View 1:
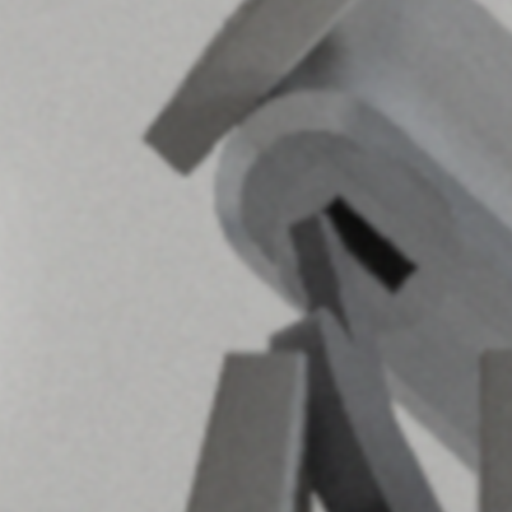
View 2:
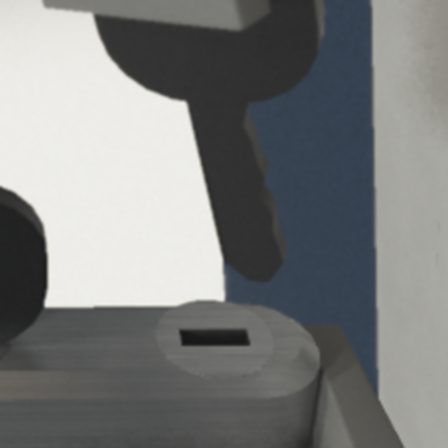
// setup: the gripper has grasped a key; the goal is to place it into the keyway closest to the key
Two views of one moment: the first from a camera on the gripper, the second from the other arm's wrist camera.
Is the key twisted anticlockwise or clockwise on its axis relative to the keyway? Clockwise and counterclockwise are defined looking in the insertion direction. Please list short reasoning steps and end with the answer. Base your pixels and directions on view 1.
Across its tip, its midline runs from (303, 243) to (333, 228)
Matched to the keyway, that would run from (307, 247) to (329, 224)
So it's rolled about 21° clockwise
Answer: clockwise
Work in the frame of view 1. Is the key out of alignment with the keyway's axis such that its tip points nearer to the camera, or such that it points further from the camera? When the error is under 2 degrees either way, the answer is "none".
nearer
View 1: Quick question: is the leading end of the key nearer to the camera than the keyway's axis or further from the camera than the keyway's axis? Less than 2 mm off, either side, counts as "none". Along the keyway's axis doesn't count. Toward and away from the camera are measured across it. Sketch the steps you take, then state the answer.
View 1: tip at (318, 236), keyway at (365, 244)
View 2: tip at (261, 274), keyway at (214, 337)
Let g be the gap along the axis, d the offset away from view 1's camera, and s the offset to the right in view 1
s ≈ -3.2 mm
In view 1 it looks 0.5 mm out along the axis: 0.32 g + 0.95 d + 0.02 s = 0.5
In view 2 it looks 7.4 mm out along the axis: 0.75 g + 0.54 d - 0.38 s = 7.4
Solving: g = 10.3 mm, d = -2.9 mm
Answer: nearer
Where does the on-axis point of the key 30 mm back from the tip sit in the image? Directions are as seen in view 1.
(372, 456)
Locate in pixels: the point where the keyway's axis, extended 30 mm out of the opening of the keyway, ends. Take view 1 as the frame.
(314, 395)
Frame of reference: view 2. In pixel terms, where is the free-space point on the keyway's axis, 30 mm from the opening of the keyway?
(235, 116)
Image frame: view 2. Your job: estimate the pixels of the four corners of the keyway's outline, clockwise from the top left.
(178, 329), (246, 329), (251, 345), (181, 346)
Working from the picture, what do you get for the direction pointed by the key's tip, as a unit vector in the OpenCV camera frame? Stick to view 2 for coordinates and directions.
[0.28, 0.80, 0.53]
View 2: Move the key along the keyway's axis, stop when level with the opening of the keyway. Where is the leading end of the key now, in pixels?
(252, 345)
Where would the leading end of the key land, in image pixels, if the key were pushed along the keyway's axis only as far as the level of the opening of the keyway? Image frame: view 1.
(335, 191)
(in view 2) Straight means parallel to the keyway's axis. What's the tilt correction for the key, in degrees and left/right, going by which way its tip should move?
13° left
